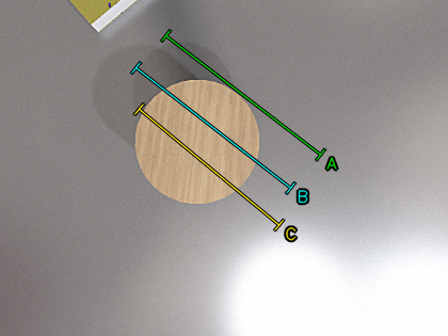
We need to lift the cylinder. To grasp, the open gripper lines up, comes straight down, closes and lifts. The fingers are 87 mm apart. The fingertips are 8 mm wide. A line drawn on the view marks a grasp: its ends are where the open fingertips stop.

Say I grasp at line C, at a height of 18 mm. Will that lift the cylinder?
Yes
